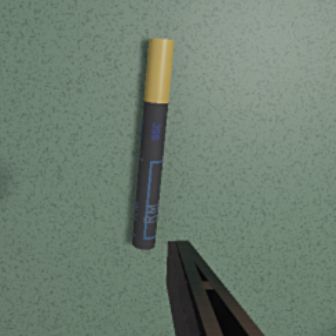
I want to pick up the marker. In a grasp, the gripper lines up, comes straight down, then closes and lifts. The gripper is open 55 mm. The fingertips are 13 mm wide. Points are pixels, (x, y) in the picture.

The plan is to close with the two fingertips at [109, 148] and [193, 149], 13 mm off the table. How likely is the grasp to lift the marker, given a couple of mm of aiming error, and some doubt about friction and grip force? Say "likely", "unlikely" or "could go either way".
could go either way
